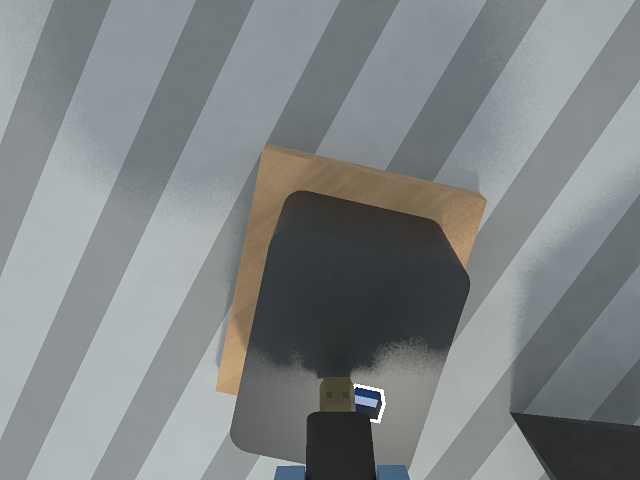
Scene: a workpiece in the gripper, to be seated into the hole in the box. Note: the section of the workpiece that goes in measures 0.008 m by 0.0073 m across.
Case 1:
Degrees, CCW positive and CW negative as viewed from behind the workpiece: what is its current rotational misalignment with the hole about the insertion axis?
13°
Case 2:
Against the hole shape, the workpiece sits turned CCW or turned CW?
CCW
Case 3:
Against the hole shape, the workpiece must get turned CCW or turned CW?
CW
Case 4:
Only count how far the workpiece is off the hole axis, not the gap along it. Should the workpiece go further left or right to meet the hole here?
right
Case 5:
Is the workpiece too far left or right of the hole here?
left
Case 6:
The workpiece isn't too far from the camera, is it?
No, it isn't.
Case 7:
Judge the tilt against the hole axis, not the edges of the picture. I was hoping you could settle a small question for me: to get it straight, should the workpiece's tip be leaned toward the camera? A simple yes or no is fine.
No
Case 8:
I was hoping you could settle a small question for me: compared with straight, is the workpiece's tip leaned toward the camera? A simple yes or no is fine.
Yes
